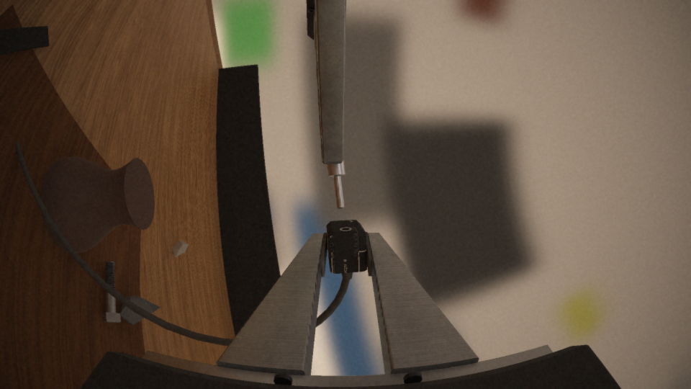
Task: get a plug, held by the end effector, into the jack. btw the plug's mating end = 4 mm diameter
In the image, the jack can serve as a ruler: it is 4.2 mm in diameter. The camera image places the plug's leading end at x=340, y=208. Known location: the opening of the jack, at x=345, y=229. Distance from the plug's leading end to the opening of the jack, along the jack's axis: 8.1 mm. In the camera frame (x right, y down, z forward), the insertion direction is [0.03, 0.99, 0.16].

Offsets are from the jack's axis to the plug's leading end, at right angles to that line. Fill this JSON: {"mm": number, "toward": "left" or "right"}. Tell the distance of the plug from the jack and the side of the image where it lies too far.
{"mm": 2.1, "toward": "left"}
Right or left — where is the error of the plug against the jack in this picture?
Left
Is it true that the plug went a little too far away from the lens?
Yes
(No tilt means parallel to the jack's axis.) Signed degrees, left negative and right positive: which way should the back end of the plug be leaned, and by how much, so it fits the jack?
+5°
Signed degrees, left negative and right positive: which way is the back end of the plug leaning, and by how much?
-5°
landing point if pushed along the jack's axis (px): x=341, y=222
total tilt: 11°
